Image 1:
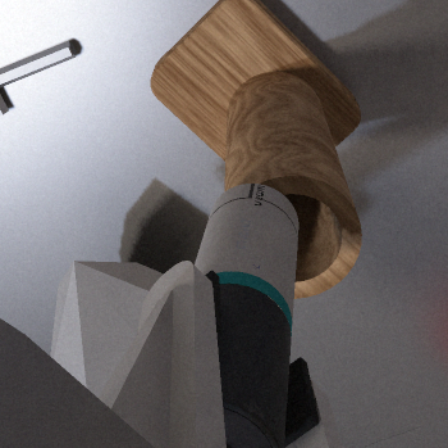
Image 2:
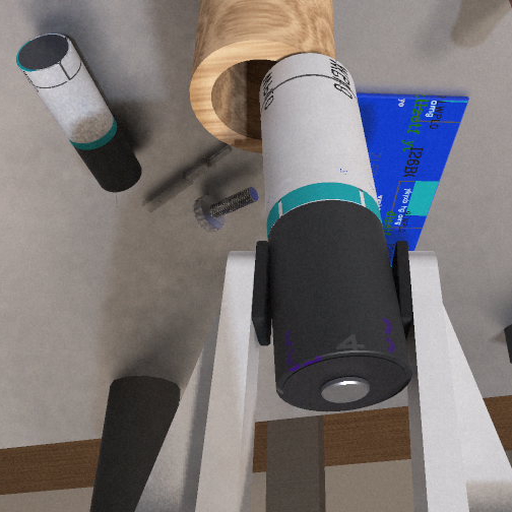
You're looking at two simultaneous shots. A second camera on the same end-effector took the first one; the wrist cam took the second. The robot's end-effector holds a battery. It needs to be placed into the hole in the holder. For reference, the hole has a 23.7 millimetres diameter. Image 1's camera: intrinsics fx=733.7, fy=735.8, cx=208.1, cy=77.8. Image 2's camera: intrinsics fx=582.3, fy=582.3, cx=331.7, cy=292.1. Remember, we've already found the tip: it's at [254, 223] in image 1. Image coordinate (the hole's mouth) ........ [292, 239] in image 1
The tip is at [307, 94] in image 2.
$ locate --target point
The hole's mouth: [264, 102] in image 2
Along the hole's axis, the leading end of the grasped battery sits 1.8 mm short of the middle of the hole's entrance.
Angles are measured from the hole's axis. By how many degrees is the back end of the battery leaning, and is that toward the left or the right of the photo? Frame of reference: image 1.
7°, toward the left.

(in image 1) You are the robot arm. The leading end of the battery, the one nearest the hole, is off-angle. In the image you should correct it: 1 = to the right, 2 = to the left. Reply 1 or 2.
2

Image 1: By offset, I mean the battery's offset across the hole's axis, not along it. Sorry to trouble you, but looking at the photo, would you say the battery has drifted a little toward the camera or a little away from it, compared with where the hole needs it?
toward

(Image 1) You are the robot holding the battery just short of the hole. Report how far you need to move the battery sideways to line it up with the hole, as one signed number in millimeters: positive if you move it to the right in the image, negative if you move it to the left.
+8.6 mm

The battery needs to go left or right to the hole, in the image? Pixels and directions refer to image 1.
Right
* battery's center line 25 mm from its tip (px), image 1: [242, 283]
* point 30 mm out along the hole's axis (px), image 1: [303, 315]
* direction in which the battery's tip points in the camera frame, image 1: [0.15, -0.30, 0.94]
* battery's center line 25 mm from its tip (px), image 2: [317, 176]
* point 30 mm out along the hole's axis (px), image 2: [260, 209]
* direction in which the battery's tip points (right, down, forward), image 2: [-0.11, -0.82, 0.56]
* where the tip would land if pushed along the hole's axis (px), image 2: [307, 89]
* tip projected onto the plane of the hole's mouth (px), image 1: [253, 219]

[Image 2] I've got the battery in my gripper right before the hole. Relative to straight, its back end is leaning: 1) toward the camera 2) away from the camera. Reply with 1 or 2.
1

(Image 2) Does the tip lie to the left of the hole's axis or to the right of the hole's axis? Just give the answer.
right

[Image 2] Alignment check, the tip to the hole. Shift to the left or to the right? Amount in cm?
0.95 cm left
